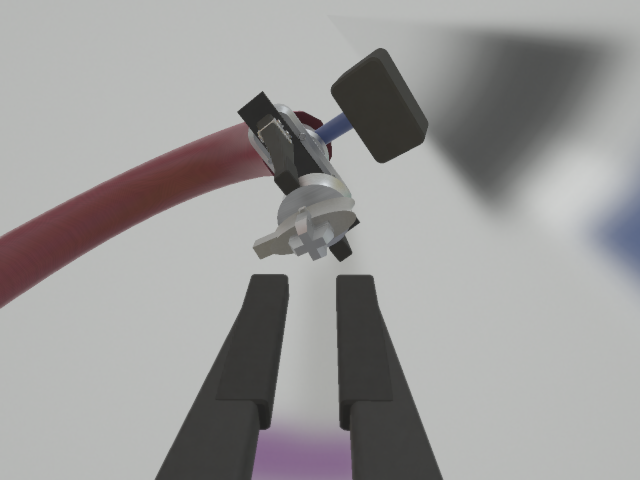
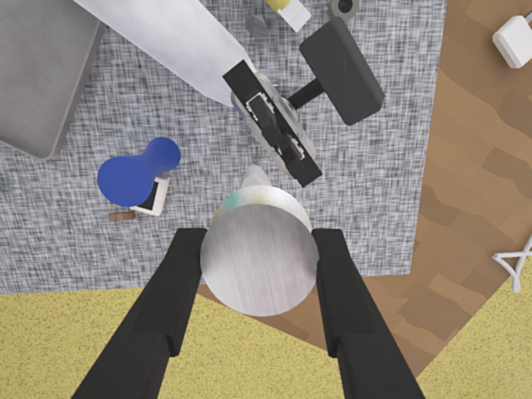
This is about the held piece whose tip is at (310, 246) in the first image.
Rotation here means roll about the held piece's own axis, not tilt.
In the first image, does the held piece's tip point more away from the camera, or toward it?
Toward
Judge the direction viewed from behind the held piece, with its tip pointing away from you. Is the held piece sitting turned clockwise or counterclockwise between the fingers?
Counterclockwise
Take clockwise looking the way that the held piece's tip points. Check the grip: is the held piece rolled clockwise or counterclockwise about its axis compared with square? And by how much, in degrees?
10° counterclockwise
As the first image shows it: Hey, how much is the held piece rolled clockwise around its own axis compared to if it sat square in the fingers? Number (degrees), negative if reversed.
10
